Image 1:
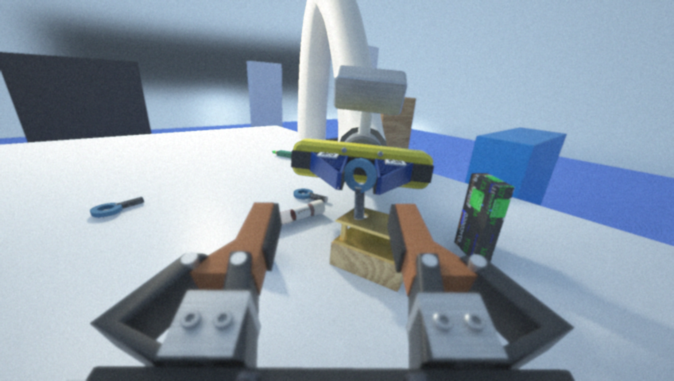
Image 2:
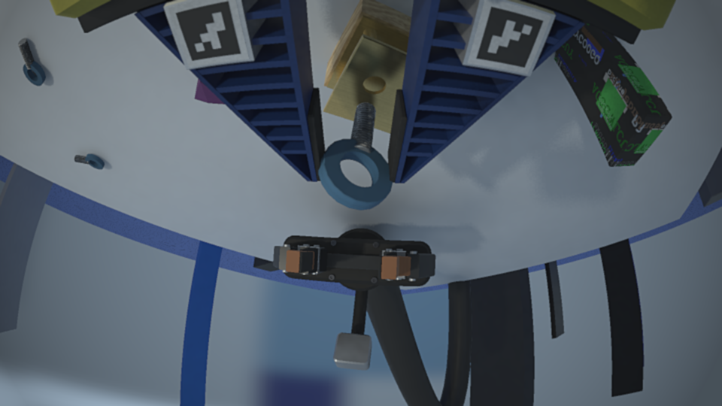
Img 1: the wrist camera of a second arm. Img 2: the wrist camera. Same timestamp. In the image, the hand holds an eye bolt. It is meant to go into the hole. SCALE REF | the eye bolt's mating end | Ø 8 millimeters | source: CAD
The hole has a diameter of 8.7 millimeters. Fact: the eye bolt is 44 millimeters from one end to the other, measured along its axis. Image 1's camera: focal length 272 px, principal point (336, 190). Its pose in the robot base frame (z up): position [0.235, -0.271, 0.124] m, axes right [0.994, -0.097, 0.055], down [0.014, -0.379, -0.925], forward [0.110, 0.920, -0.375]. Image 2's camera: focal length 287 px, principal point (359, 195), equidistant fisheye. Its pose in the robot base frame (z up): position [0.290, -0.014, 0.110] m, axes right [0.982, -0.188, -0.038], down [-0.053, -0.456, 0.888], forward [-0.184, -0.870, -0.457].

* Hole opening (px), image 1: (362, 215)
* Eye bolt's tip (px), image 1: (359, 218)
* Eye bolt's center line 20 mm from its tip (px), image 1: (359, 192)
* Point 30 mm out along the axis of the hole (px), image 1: (367, 178)
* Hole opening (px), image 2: (374, 85)
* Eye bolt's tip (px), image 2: (366, 109)
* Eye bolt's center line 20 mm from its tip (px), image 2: (360, 145)
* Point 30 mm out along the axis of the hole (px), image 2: (377, 145)
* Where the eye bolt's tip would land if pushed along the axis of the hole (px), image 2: (365, 106)
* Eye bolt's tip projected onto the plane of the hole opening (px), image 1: (358, 220)

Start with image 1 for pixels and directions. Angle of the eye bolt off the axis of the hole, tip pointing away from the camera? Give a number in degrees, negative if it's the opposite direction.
-3.4

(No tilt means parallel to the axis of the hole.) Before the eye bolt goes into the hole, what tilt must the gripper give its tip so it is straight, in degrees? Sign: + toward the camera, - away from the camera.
-3.4°

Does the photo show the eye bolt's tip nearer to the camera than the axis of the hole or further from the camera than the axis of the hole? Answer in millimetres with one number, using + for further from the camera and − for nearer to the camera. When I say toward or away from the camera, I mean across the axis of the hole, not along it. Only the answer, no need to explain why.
-11

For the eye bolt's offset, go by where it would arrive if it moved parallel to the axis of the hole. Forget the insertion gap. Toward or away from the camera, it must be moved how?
Away from the camera

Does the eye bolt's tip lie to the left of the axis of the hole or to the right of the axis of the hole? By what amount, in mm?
2 mm left

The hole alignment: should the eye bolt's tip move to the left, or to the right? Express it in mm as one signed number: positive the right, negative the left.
2

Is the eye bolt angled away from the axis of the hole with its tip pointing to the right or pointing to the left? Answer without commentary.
Right

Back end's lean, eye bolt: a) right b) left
b

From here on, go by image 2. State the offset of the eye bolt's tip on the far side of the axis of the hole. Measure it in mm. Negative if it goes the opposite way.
11

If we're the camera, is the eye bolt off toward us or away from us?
away from us
